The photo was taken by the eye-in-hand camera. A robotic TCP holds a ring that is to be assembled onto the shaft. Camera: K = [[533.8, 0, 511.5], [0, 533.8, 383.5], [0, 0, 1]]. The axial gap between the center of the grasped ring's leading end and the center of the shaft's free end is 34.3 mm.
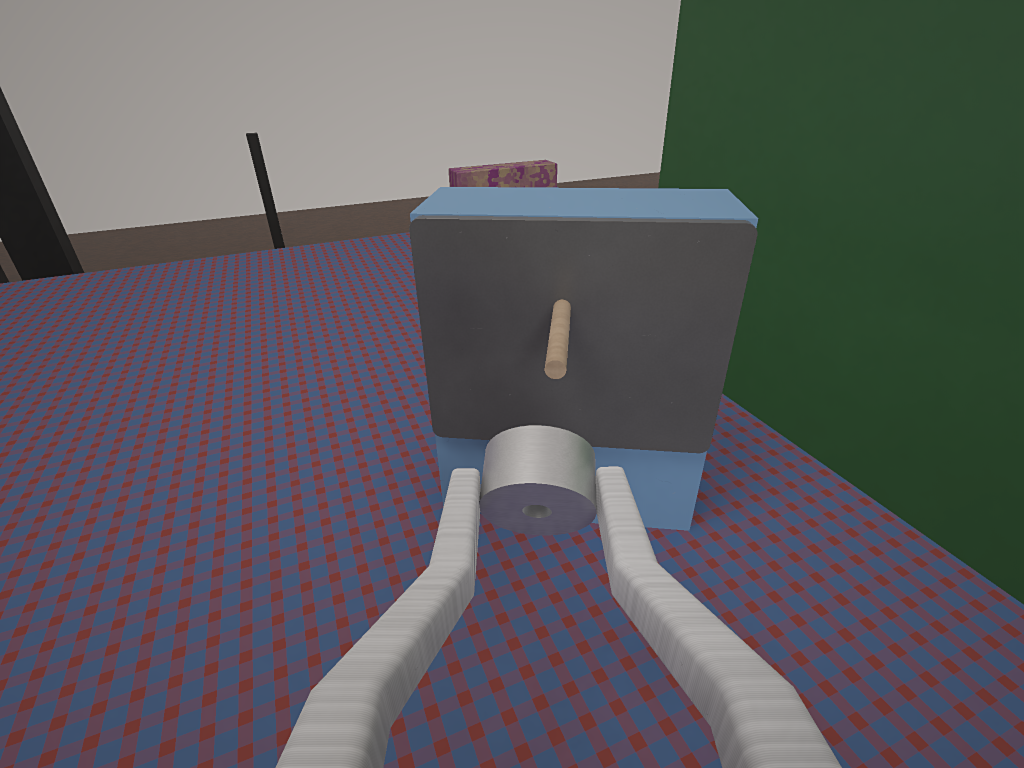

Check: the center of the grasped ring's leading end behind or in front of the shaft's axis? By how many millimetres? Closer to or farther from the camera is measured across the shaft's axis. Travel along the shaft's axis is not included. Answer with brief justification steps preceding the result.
Leading end at (540, 455), shaft at (555, 369)
Gap along the axis ≈ 34.3 mm
Pushed straight on, it lands at (548, 388)
Its miss has a component of 19.5 px away from the viewer
Scale that way ≈ 2.67 px/mm
Offset = 19.5 / 2.67 = 7.3 mm
Final answer: 7.3 mm behind
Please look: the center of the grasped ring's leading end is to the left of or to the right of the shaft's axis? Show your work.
Leading end at (540, 455), shaft at (555, 369)
Gap along the axis ≈ 34.3 mm
Pushed straight on, it lands at (548, 388)
Its miss has a component of 5.0 px to the left
Scale that way ≈ 3.13 px/mm
Offset = 5.0 / 3.13 = 1.6 mm
Final answer: left
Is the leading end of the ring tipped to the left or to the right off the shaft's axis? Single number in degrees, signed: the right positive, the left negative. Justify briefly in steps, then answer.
Leading end at (540, 455)
10 mm back along its center line: (538, 488)
If it were straight, that would be at (536, 480)
The difference has a component of 2.2 px to the right
At about 3.91 px/mm, that's 2.2 / 3.91 = 0.6 mm
Its back end leans asin(0.6 / 10) = 3° that way, so its leading end points to the left
Final answer: -3
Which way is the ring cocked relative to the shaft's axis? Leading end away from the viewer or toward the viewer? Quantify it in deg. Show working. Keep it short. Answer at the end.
If it were straight, the ring would be seen about 39° from end-on
It's seen about 59° from end-on
Its back end leans 59 - 39 = 20° away from the viewer, so its leading end points toward the viewer
Final answer: 20° toward
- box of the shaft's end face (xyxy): [544, 360, 566, 379]
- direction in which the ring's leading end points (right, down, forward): [0.08, -0.78, 0.62]
